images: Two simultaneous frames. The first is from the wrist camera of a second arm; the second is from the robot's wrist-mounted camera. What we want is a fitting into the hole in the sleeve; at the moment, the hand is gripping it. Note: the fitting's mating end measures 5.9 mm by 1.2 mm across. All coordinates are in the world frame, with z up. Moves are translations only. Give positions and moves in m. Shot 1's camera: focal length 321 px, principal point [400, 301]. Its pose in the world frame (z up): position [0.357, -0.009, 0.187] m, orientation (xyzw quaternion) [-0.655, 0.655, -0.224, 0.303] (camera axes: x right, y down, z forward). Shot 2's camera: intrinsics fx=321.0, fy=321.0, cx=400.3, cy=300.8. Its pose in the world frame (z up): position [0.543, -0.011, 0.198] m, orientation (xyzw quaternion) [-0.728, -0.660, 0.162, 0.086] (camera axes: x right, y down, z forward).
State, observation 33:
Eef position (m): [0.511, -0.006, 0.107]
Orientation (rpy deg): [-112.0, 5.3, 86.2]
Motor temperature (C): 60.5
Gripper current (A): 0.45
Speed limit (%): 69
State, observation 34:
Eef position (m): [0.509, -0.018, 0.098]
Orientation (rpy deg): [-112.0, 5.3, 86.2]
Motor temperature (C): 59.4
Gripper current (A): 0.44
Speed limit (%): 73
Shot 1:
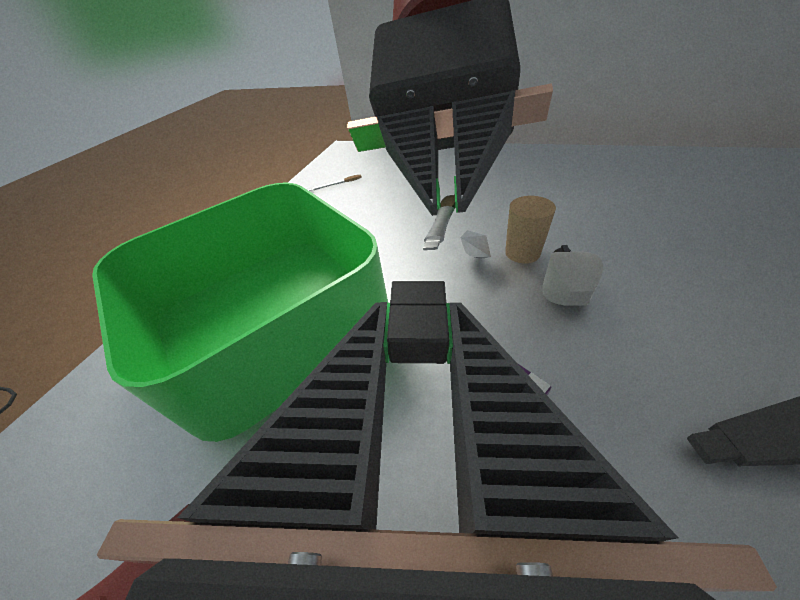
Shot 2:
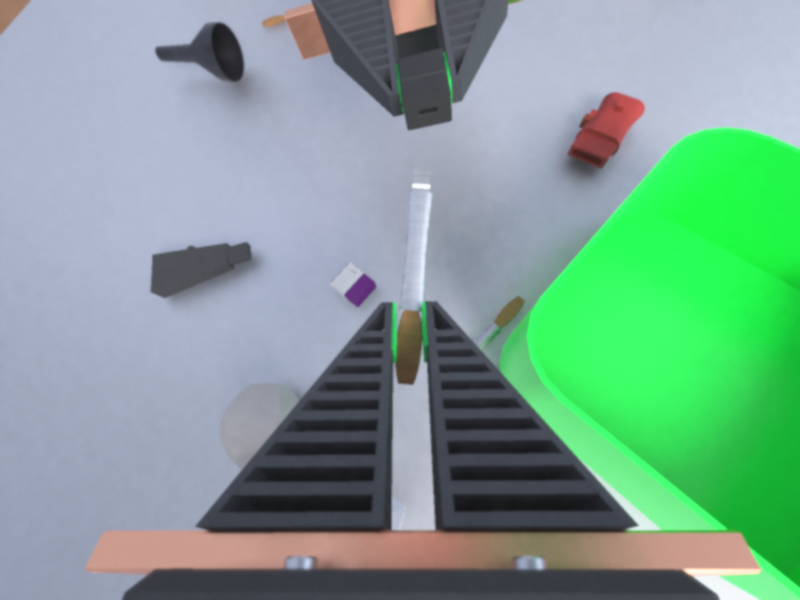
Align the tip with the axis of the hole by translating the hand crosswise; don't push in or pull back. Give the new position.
[0.509, -0.013, 0.099]

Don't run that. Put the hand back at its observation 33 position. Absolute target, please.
[0.511, -0.006, 0.107]
